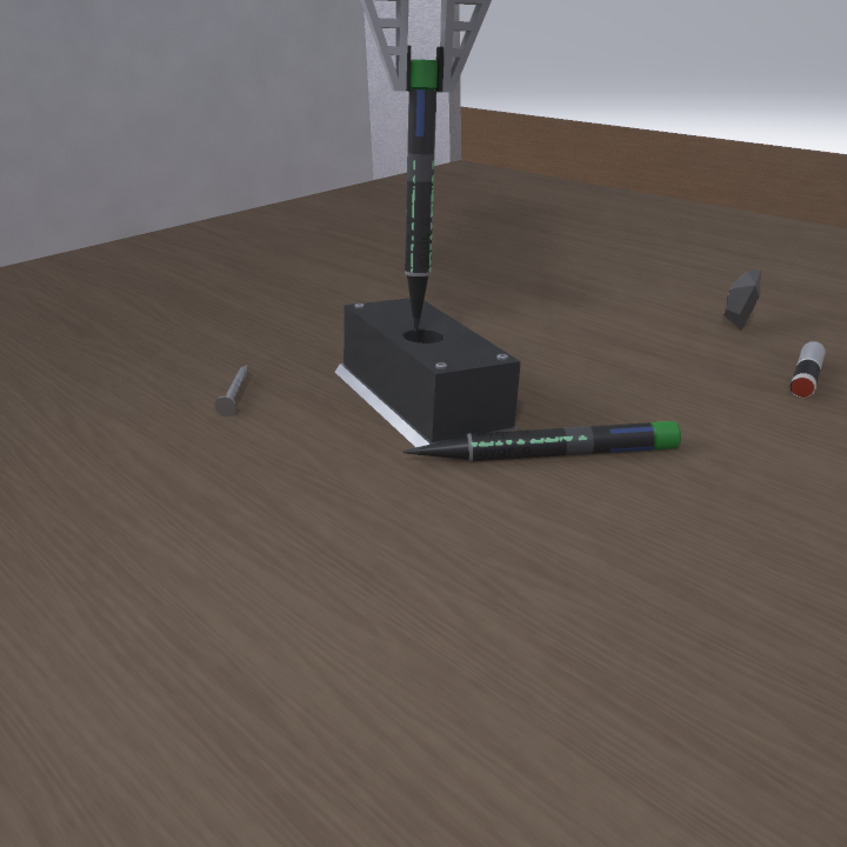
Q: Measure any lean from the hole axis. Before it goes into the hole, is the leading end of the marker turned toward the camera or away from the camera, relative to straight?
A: toward
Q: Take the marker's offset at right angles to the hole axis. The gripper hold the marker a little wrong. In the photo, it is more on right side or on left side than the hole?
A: Left side
